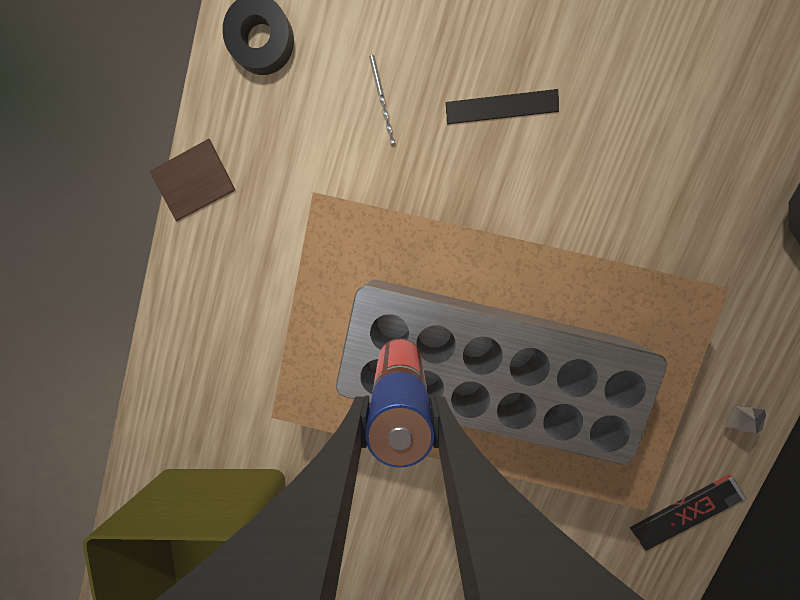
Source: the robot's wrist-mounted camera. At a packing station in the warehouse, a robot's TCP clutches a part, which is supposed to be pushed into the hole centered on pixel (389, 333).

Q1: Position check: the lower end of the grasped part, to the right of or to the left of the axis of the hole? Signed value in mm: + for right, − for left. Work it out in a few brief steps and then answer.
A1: Tip at (399, 358), hole at (389, 333)
Gap along the axis ≈ 25.9 mm
Pushed straight in, it lands at (402, 344)
Its miss has a component of 16.1 px right
Scale that way ≈ 1.8 px/mm
Offset = 16.1 / 1.8 = 8.9 mm
Answer: +8.9

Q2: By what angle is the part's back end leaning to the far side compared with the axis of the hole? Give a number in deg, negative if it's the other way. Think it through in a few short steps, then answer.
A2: If it were straight, the part would be seen about 18° from end-on
It's seen about 20° from end-on
Its back end leans 20 - 18 = 2° to the far side, so its tip points to the near side
Answer: +2

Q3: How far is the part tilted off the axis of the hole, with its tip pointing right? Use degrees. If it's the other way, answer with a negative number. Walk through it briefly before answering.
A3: Tip at (399, 358)
50 mm back along its center line: (399, 406)
If it were straight, that would be at (390, 401)
The difference has a component of 10.0 px right
At about 2.82 px/mm, that's 10.0 / 2.82 = 3.5 mm
Its back end leans asin(3.5 / 50) = 4° that way, so its tip points left
Answer: -4

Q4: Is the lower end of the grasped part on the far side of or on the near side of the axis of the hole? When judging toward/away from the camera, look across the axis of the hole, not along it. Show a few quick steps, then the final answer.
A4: Tip at (399, 358), hole at (389, 333)
Gap along the axis ≈ 25.9 mm
Pushed straight in, it lands at (402, 344)
Its miss has a component of 6.9 px to the far side
Scale that way ≈ 1.75 px/mm
Offset = 6.9 / 1.75 = 3.9 mm
Answer: far side
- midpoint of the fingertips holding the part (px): (400, 410)
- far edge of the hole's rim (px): (384, 351)
